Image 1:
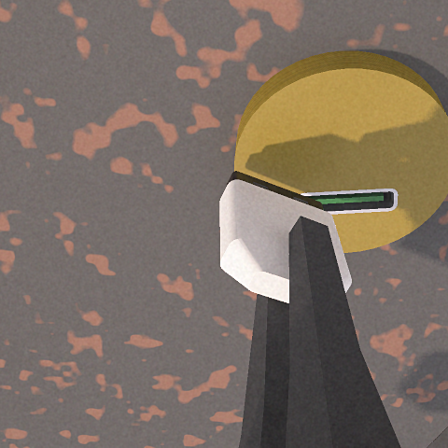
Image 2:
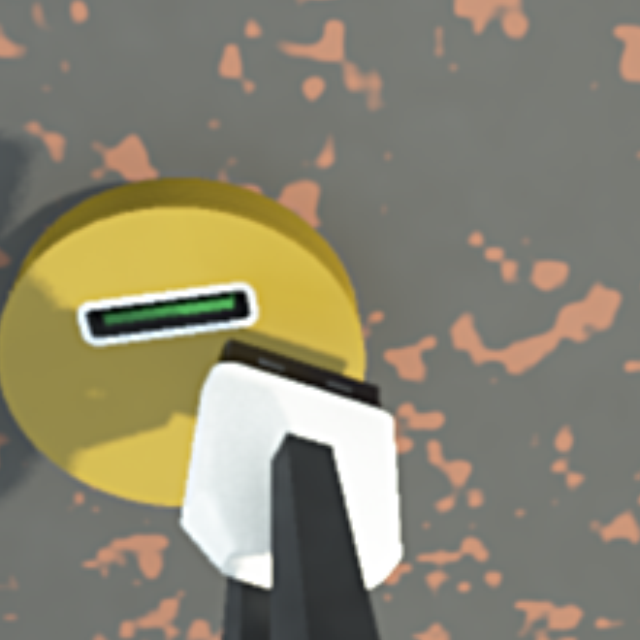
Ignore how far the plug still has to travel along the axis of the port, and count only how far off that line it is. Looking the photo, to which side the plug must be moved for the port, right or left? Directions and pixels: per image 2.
Left

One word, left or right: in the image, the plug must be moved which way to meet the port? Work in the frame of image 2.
left

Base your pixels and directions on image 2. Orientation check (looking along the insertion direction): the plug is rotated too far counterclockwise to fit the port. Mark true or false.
False

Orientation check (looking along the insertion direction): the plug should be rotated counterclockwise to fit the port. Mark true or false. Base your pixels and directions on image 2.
True

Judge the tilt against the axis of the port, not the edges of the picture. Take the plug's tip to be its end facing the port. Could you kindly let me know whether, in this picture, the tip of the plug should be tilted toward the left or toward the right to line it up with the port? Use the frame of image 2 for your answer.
The tip should be tilted toward the left.

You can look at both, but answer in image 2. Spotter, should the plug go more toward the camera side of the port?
Yes

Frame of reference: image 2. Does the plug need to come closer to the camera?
Yes.

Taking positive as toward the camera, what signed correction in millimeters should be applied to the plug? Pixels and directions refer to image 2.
+6 mm

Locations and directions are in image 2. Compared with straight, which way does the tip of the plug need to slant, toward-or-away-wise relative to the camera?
Away from the camera

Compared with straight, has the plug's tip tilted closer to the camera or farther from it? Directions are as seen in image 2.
Closer to the camera.

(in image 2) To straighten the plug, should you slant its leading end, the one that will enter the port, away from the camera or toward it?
away
